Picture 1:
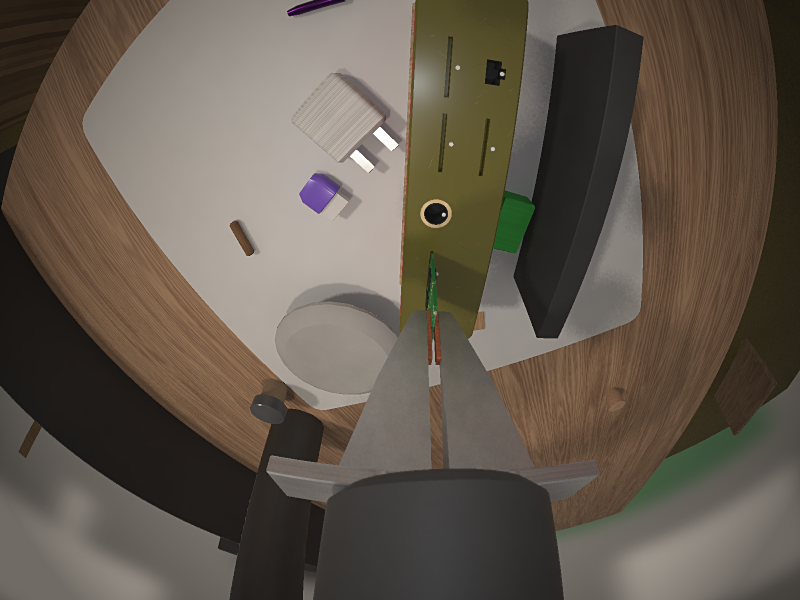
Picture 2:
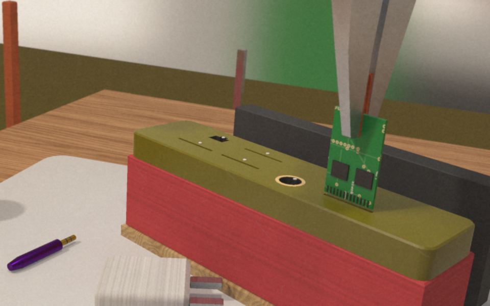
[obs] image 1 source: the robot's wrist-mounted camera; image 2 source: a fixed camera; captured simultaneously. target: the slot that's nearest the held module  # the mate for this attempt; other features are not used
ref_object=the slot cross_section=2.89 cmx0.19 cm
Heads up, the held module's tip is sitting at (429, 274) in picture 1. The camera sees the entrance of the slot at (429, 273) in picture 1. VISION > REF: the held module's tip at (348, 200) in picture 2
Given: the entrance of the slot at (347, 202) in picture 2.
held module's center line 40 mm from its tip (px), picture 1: (432, 323)
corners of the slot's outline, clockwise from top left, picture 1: (430, 251), (433, 251), (429, 293), (426, 293)
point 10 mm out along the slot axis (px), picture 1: (430, 283)
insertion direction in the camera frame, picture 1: [0.04, -0.62, 0.78]
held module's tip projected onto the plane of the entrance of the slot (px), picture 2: (347, 202)
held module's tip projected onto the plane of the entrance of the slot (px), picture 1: (429, 273)
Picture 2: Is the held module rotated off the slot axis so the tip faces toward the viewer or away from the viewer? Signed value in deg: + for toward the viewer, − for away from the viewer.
0
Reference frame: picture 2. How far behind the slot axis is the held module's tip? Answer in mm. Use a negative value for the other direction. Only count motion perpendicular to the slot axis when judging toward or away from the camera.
0.0
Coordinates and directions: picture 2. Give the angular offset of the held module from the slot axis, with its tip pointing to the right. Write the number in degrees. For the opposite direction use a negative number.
0
